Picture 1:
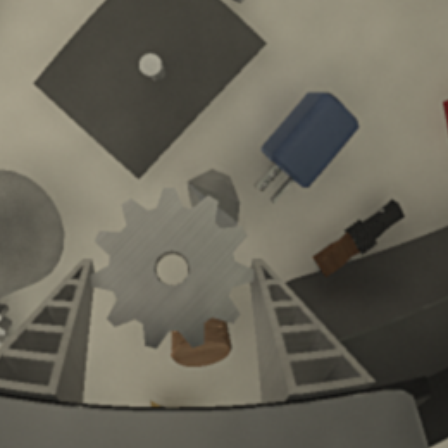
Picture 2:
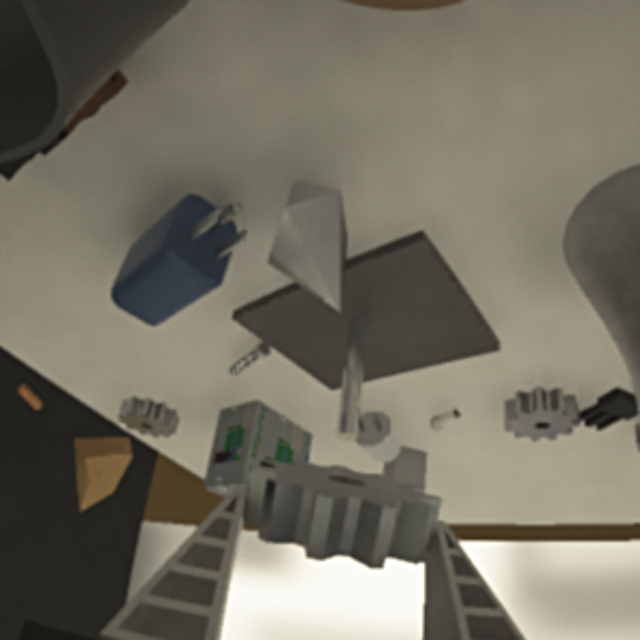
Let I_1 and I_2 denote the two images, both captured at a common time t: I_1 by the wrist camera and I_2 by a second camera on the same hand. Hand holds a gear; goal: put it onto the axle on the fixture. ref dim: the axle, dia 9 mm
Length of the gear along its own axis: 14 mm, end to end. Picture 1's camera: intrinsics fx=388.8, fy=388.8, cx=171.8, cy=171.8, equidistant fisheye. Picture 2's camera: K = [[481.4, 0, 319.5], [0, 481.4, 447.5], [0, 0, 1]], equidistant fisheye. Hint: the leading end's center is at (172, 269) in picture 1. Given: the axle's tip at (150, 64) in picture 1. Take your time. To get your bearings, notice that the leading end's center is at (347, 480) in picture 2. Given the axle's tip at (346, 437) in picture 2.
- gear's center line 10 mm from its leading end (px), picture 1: (172, 268)
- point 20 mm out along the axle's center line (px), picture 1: (146, 60)
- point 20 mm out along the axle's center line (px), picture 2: (340, 481)
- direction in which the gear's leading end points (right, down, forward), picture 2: [0.18, -0.98, -0.11]
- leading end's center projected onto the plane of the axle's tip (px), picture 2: (362, 346)
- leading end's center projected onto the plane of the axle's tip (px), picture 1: (173, 228)
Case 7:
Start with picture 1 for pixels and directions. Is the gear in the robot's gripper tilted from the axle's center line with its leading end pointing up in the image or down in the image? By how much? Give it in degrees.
down, 28°
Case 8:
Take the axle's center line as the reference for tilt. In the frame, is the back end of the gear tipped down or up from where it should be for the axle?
up
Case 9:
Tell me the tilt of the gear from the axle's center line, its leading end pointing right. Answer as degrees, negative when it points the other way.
1
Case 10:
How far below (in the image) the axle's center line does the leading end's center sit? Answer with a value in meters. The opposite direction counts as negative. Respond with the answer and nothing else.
0.069
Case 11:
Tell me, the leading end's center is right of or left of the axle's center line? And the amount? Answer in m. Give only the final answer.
right, 0.009 m
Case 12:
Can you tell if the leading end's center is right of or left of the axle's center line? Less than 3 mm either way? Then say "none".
right
